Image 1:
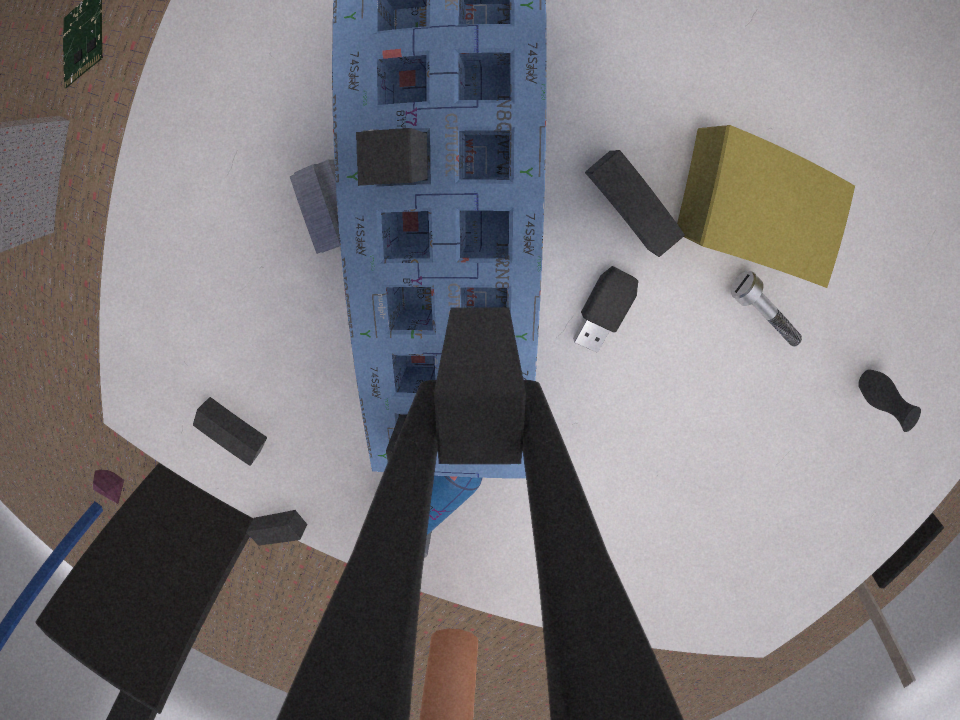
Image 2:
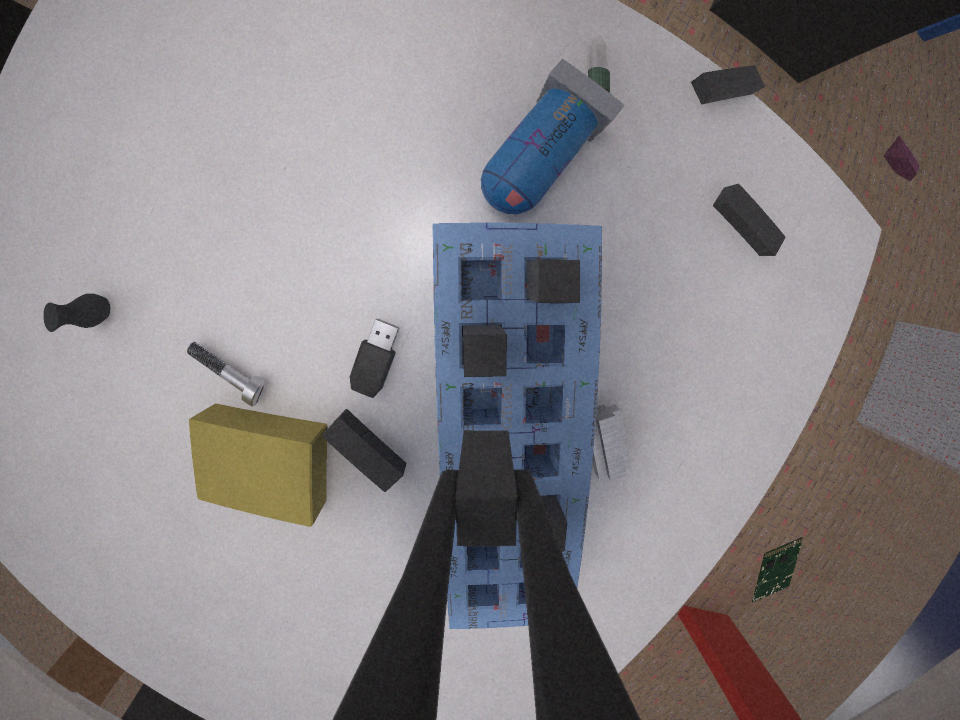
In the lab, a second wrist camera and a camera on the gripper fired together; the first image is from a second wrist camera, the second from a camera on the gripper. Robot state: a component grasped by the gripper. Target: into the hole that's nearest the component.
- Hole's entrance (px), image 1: (483, 311)
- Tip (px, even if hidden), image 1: (479, 333)
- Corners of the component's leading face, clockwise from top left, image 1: (452, 308), (507, 308), (505, 357), (454, 357)
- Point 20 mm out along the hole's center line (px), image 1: (480, 335)
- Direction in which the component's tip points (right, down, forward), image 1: [0.00, -0.43, 0.90]
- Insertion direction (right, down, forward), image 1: [0.05, -0.44, 0.90]
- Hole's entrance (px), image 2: (482, 407)
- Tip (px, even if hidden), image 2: (486, 450)
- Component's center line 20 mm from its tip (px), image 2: (486, 479)
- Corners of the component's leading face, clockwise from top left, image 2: (465, 431), (506, 431), (506, 468), (466, 468)
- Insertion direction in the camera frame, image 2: [-0.04, -0.20, 0.98]
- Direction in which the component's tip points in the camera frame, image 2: [0.01, -0.21, 0.98]
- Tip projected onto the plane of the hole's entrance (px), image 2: (481, 419)
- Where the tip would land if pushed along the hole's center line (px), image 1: (485, 296)
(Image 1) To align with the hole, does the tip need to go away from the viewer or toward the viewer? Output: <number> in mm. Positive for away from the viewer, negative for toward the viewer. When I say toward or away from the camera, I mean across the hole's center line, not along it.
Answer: 4.9
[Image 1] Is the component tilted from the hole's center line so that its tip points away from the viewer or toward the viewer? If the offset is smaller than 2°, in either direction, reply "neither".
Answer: neither
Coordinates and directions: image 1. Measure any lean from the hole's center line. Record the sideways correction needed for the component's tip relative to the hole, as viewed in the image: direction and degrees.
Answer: Right, 2.9°
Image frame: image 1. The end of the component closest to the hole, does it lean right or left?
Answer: It leans left.
